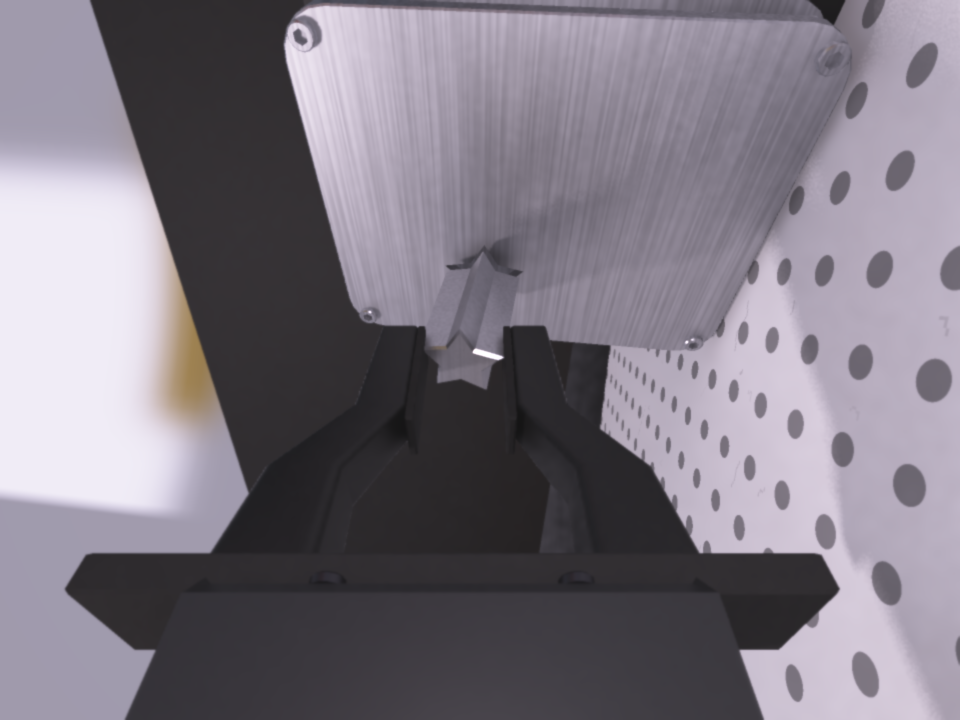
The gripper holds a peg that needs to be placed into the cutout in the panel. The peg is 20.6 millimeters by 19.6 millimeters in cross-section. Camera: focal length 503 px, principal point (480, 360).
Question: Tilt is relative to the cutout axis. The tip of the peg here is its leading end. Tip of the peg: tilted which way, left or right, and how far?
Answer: 4° to the right
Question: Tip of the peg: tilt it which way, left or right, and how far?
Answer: 4° to the left
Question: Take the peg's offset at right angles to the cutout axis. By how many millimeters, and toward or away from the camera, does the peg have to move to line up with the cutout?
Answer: 2 mm away from the camera.
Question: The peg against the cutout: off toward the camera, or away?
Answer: toward the camera
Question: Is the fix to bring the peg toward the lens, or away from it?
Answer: Away from the lens, 2 mm.
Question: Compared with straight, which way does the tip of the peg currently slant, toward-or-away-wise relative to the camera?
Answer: Away from the camera
